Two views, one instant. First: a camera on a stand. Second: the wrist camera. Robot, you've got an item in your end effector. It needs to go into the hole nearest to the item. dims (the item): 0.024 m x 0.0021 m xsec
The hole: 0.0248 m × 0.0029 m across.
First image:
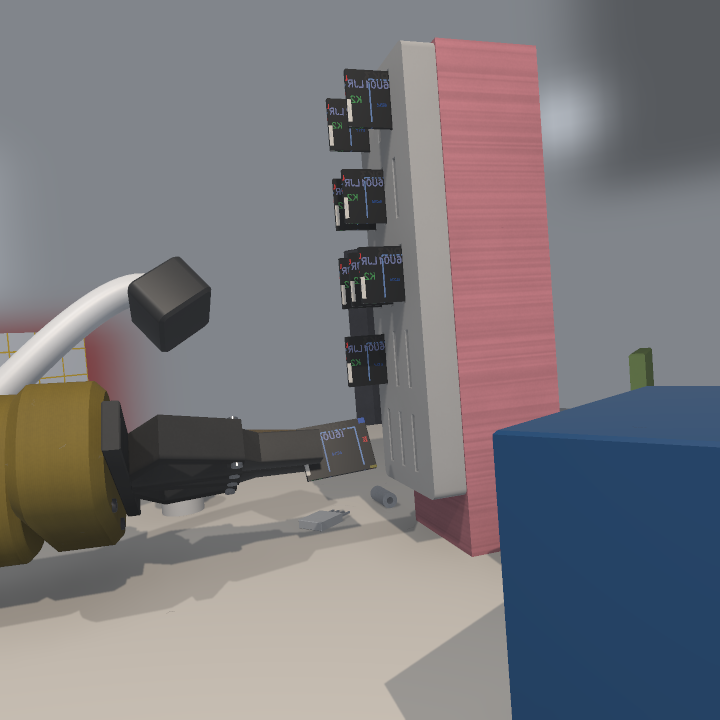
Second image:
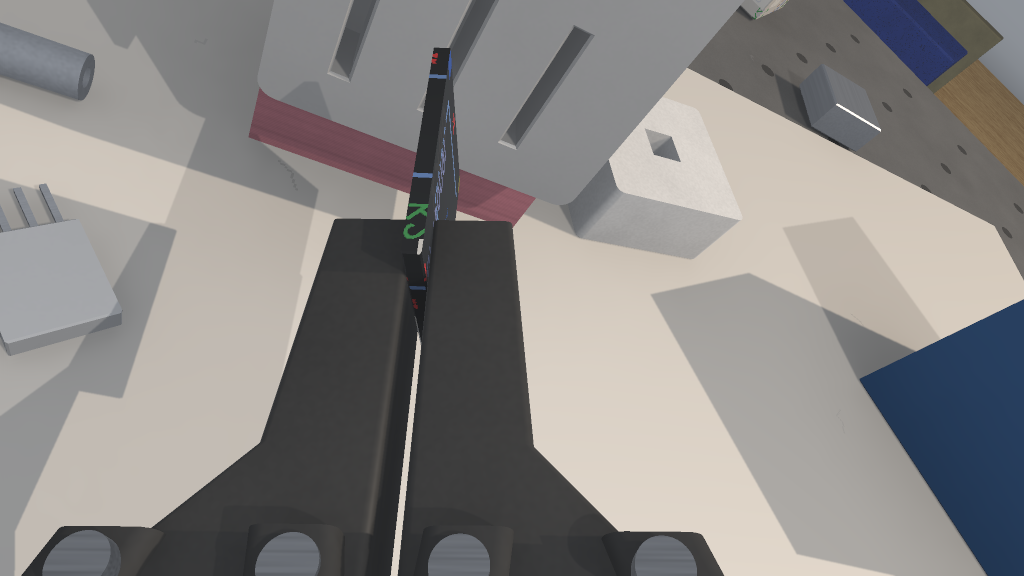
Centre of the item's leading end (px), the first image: (370, 442)
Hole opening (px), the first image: (402, 438)
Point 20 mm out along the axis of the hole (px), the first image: (361, 444)
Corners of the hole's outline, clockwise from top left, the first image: (398, 411), (401, 412), (405, 465), (402, 464)
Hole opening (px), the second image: (456, 55)
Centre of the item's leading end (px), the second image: (448, 120)
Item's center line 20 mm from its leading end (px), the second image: (433, 232)
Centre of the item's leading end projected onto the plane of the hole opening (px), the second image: (456, 53)
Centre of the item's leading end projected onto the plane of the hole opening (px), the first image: (401, 438)

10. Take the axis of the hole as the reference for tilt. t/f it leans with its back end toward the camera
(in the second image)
false

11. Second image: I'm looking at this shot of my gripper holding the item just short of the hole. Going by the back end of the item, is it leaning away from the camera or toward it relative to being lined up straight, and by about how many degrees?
Away from the camera, 3°

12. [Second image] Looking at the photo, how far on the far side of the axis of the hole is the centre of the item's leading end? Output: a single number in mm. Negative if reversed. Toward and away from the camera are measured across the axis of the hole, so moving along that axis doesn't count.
-0.3

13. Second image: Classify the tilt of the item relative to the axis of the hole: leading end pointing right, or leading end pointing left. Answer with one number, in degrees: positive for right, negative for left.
1

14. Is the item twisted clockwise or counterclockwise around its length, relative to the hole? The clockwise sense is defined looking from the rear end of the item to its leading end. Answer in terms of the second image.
Counterclockwise
